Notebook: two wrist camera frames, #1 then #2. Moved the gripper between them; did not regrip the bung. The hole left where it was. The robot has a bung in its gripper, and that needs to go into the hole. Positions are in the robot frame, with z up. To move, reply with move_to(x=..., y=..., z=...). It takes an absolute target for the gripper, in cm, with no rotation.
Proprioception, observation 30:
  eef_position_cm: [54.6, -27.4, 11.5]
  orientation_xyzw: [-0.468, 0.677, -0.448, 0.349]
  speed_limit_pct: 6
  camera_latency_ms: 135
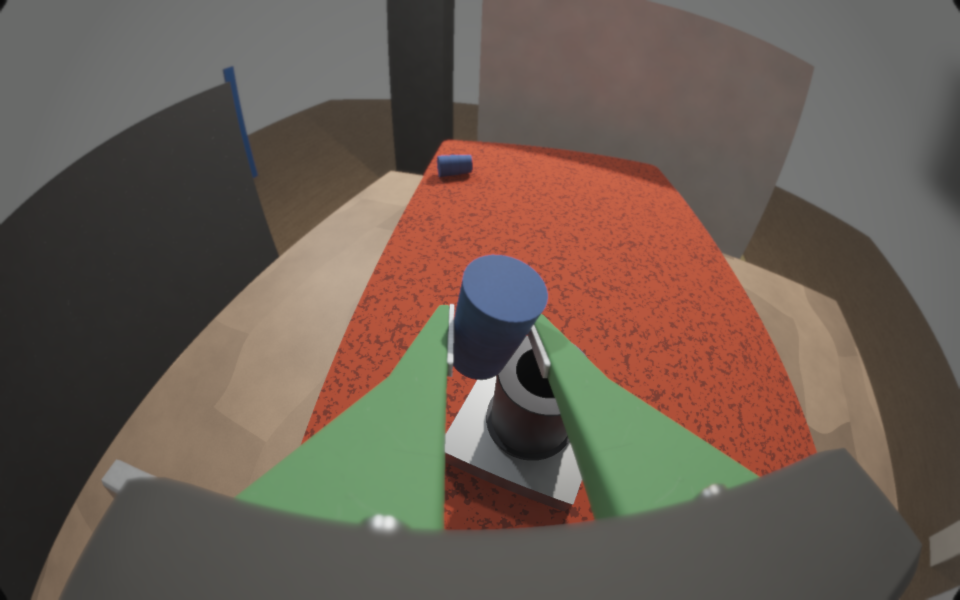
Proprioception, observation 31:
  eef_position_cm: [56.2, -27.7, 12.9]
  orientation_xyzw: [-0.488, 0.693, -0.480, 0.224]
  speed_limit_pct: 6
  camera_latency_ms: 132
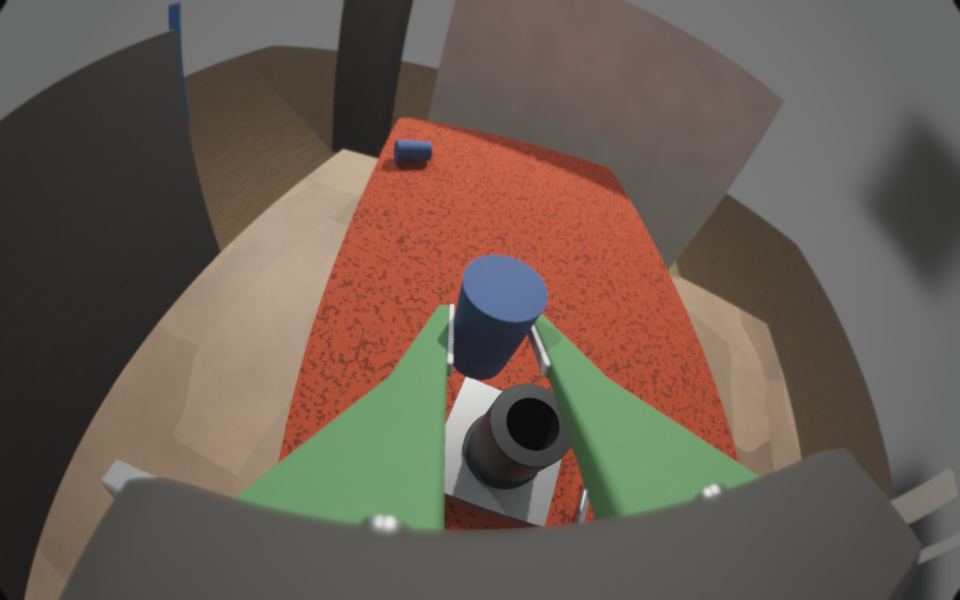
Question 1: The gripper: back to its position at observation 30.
move_to(x=54.6, y=-27.4, z=11.5)
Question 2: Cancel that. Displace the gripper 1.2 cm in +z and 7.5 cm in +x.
move_to(x=63.7, y=-27.7, z=14.1)
